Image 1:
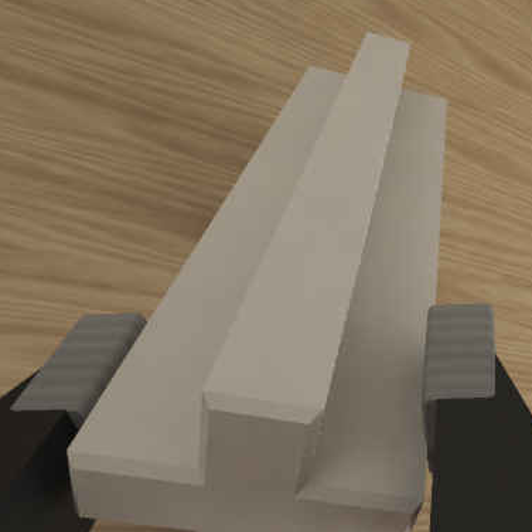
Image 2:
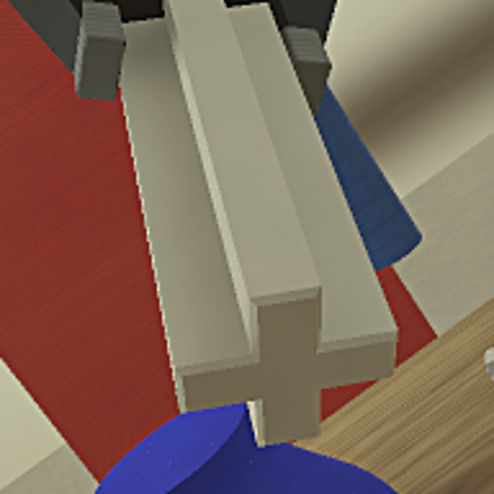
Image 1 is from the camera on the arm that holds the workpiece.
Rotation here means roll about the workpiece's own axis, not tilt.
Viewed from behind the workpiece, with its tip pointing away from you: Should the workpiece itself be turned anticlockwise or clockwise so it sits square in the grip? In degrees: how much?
Anticlockwise, 17°
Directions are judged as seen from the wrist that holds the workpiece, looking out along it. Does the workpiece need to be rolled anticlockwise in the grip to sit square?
Yes
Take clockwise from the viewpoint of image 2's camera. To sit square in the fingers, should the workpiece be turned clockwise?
Yes
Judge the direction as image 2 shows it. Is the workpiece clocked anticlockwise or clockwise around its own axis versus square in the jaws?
Anticlockwise
